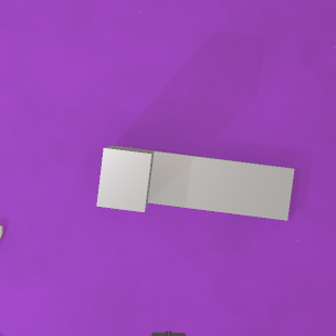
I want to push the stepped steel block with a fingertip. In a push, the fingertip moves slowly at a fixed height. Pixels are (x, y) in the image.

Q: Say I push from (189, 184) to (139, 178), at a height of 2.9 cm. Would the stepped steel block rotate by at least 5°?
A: No.
